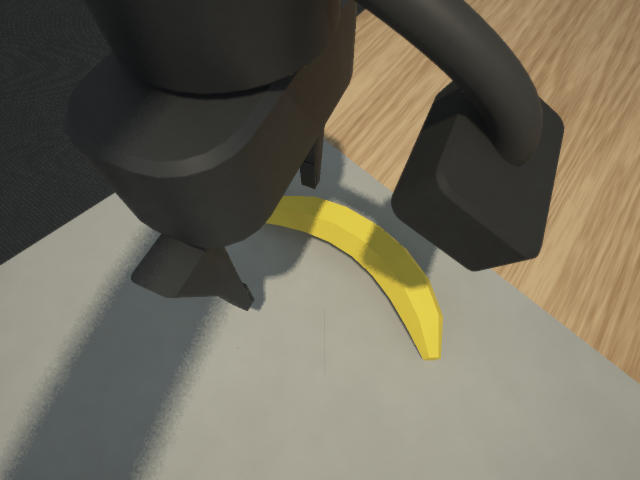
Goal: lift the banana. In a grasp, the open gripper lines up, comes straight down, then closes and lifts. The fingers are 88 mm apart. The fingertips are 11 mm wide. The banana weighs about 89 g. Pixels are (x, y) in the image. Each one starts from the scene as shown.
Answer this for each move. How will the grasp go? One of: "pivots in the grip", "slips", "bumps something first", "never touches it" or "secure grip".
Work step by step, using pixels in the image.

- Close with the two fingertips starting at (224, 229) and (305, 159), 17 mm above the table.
Way in: clear.
Between the pads: nothing. They close 2 mm short of it.
Answer: never touches it

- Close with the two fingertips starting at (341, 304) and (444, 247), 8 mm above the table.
Way in: clear.
The fingers overlap it by 20 mm from their tips.
Width at the pads: 31 mm
Once gripped, the pads press on it head-on.
Weight: about 89 g
Center of mass: (358, 249), 31 mm horizontally from the middle of where it's gripped
The pads can hold that.
Answer: secure grip

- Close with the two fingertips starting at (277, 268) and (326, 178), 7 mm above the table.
Way in: clear.
The fingers overlap it by 20 mm from their tips.
Width at the pads: 32 mm
Once gripped, the pads press on it head-on.
Weight: about 89 g
Center of mass: (358, 249), 49 mm horizontally from the middle of where it's gripped
The pads can hold that.
Answer: secure grip
